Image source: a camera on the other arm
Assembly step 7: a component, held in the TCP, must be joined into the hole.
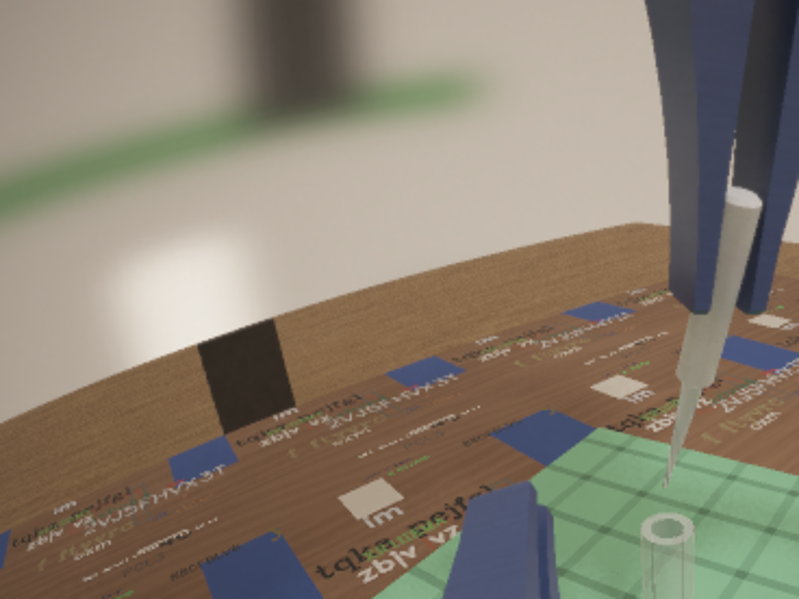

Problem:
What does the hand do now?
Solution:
Swing the component's back end 11° left and 14° away from the camera, pivoting on its lower end. Then slide it straight in.
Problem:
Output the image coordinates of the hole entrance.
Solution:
(667, 528)
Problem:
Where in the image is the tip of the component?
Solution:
(664, 486)
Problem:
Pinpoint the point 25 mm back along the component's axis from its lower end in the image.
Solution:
(683, 417)
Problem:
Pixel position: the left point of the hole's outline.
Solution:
(651, 528)
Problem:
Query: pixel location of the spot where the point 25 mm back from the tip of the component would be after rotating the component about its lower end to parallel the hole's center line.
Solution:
(662, 402)
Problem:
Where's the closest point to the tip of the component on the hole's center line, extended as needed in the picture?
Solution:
(666, 485)
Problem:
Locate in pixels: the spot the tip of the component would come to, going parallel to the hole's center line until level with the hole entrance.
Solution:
(665, 530)
